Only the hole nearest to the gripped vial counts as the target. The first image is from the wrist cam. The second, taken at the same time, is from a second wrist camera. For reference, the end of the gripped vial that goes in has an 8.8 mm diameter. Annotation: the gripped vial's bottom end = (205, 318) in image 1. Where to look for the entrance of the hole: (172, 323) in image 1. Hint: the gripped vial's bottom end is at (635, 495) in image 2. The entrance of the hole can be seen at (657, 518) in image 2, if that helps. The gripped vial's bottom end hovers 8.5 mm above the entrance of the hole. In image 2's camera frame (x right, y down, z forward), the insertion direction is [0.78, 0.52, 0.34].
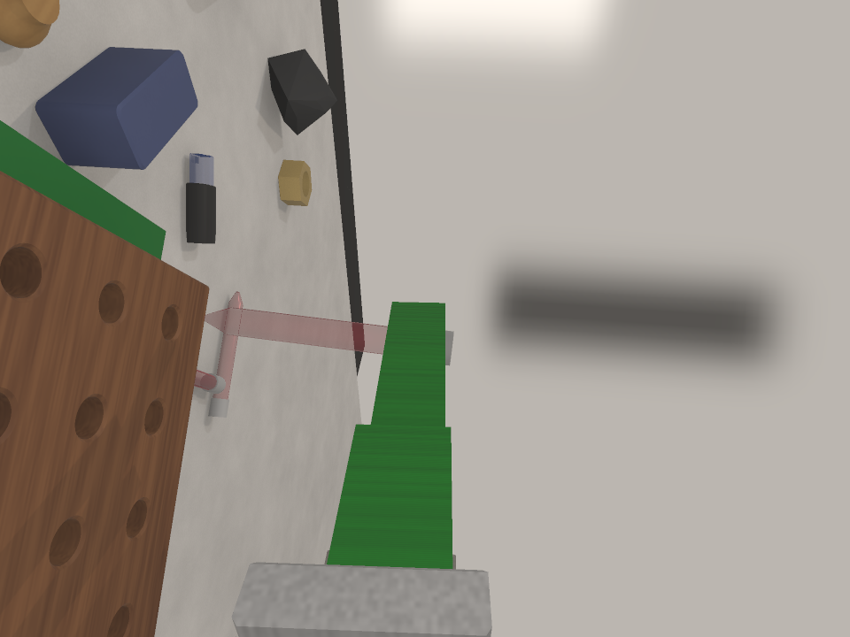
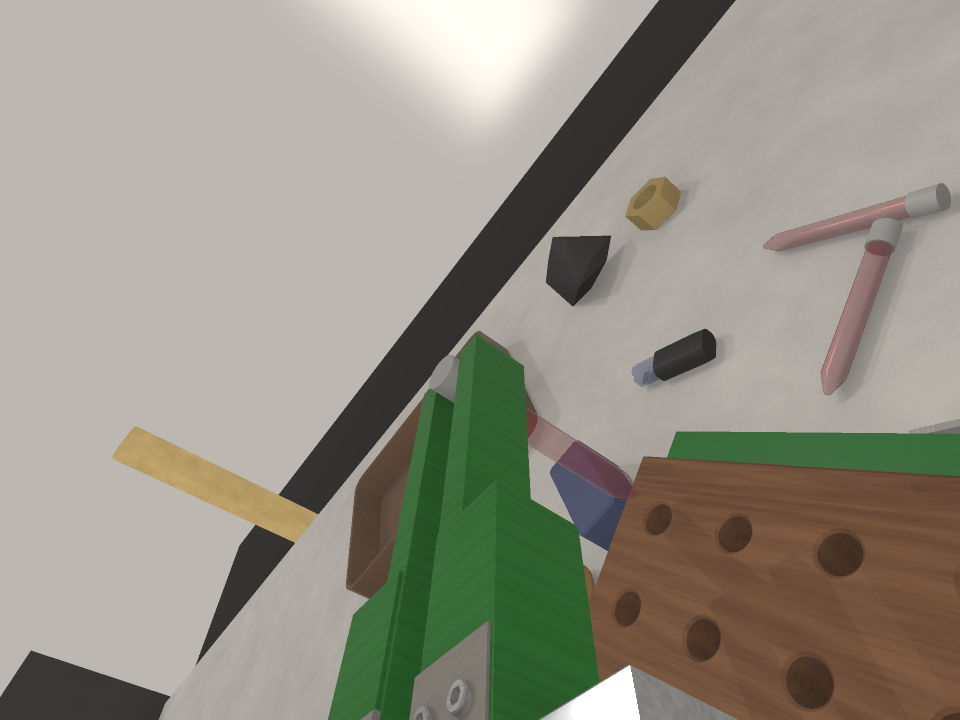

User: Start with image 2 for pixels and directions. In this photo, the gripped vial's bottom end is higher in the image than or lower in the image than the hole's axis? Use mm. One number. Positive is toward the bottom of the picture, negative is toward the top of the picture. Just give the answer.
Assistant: -2.6

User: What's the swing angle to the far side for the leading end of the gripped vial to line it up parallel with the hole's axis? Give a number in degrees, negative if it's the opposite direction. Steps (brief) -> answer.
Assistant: If it were straight, the gripped vial would be seen about 51° from end-on
It's seen about 48° from end-on
Its rear end leans 51 - 48 = 3° to the near side, so its leading end points to the far side
Answer: -3

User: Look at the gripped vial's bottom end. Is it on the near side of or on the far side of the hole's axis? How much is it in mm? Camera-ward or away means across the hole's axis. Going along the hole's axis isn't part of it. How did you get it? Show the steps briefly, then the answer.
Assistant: Image 2: leading end at (635, 495), hole at (657, 518)
Image 1: leading end at (205, 318), hole at (172, 323)
Let g be the gap along the axis, d the offset away from image 2's camera, and s the offset downward in image 2
s ≈ -2.6 mm
In image 2 it looks 8.9 mm out along the axis: 0.74 g + 0.67 d + 0.01 s = 8.9
In image 1 it looks -2.5 mm across the axis (down is positive): -0.92 d - 0.4 s = -2.5
Solving: g = 8.6 mm, d = 3.8 mm
Answer: Far side, 3.8 mm

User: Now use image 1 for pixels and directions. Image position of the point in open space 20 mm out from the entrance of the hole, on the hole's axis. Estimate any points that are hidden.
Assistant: (235, 328)

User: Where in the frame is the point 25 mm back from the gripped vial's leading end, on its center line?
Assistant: (282, 327)

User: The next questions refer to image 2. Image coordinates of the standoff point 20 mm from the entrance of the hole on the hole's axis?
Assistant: (612, 490)

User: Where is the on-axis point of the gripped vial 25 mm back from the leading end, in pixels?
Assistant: (581, 460)

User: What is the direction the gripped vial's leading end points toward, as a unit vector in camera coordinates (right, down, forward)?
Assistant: [0.76, 0.51, 0.40]

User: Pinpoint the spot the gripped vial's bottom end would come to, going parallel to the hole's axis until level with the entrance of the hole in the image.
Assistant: (653, 506)

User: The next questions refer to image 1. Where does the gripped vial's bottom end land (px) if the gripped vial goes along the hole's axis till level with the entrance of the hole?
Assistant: (179, 316)
